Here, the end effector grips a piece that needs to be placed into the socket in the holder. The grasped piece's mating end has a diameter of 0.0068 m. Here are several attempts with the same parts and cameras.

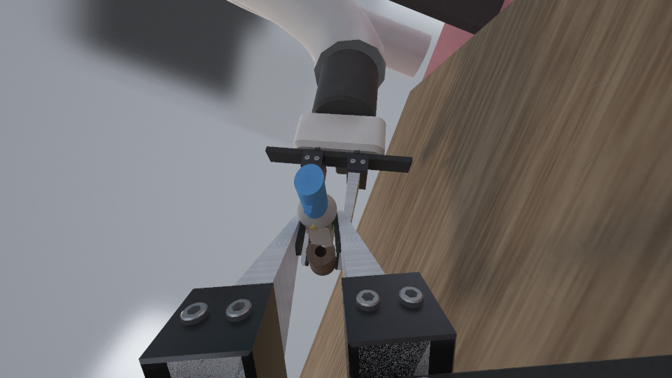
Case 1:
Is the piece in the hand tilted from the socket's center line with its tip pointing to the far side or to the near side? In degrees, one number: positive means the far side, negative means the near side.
5
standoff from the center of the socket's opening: 14.4 mm

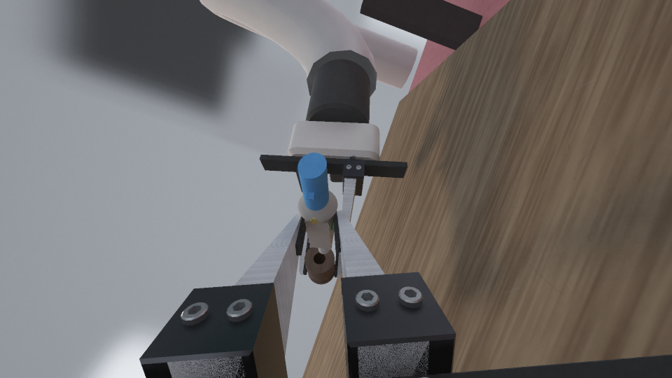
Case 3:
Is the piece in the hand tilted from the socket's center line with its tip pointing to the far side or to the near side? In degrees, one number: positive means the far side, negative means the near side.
0
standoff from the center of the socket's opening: 13.6 mm

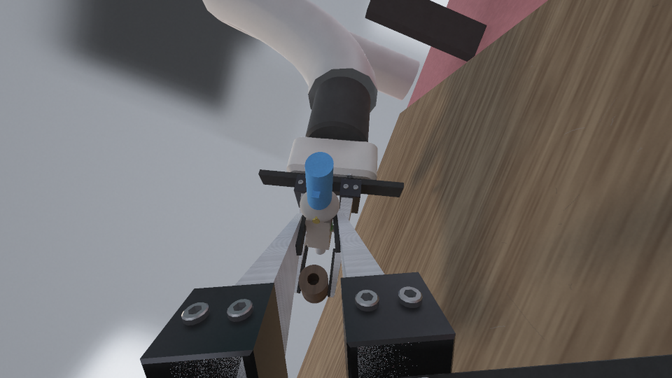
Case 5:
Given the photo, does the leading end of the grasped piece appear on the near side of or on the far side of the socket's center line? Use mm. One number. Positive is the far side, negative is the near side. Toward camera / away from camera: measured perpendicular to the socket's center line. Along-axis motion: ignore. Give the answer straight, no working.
8.2
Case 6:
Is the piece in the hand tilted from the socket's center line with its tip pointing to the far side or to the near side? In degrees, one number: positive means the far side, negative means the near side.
0
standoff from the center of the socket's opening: 25.0 mm

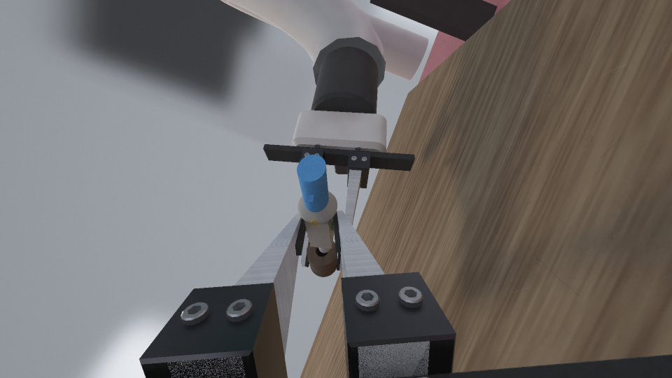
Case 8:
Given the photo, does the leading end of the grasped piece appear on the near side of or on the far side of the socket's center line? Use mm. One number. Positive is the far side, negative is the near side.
-1.6
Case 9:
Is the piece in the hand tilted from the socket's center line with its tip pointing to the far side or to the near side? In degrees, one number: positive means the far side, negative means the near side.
0
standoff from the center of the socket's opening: 7.3 mm

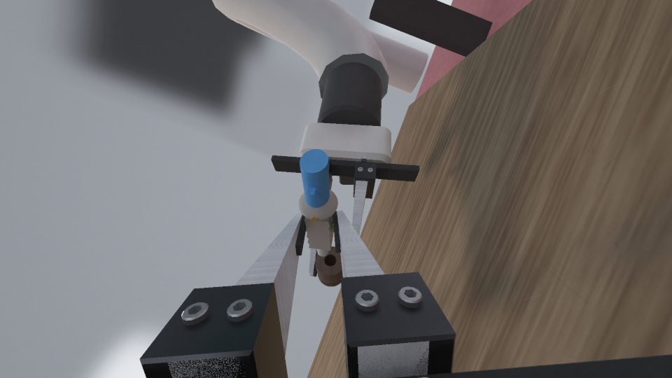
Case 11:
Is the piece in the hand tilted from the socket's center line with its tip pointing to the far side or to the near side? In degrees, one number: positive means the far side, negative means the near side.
-2
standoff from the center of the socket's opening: 13.5 mm

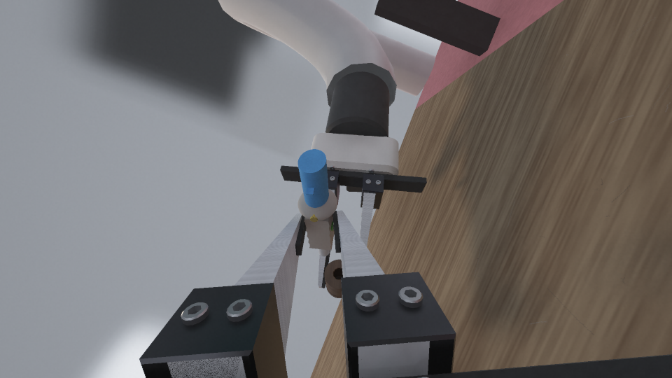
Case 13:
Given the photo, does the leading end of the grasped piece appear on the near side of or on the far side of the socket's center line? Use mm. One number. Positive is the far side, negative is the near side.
6.2
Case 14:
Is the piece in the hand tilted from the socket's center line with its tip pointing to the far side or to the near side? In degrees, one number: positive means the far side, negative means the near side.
-3
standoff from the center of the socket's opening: 23.2 mm
